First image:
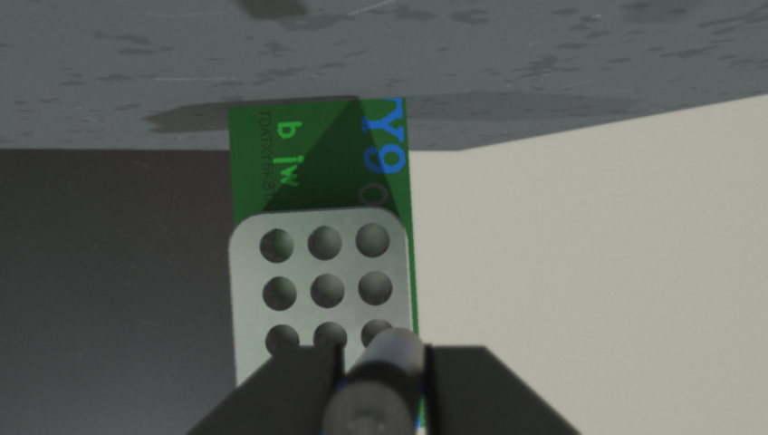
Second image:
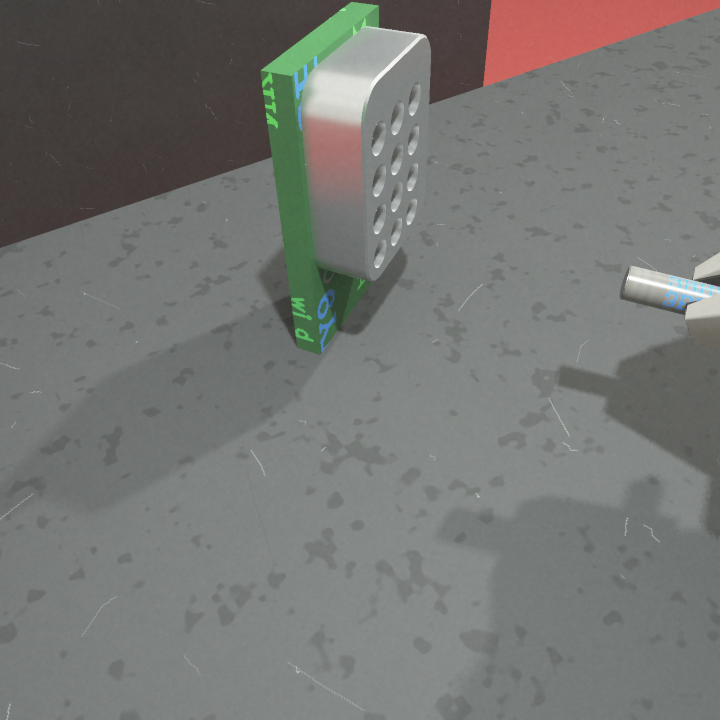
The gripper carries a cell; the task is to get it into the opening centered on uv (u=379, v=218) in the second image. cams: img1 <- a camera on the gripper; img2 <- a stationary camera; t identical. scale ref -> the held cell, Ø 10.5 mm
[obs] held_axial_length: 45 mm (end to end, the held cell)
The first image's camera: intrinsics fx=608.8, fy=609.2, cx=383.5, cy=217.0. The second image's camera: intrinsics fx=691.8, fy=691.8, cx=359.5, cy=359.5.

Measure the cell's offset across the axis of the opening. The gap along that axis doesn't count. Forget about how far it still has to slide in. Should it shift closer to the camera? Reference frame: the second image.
No
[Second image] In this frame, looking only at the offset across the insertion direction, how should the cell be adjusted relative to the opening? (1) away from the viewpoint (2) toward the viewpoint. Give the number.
1
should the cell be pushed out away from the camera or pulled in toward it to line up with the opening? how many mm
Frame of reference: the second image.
pushed out away from the camera, 5 mm
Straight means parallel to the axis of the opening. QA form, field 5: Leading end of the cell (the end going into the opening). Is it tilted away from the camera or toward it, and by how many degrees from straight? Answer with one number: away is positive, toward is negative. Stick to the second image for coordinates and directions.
-7°
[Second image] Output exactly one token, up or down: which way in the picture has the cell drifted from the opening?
down
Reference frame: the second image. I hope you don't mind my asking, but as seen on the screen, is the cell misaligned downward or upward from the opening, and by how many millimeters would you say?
Downward, 1 mm
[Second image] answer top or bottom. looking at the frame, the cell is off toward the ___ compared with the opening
bottom
